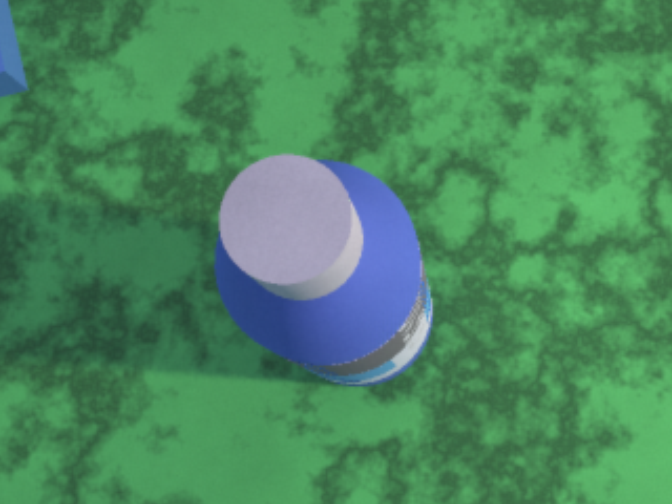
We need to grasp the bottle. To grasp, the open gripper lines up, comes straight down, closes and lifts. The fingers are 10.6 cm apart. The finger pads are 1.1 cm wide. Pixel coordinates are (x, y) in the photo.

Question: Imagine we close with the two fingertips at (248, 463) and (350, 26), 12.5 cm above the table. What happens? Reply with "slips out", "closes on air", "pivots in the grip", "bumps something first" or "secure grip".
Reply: secure grip
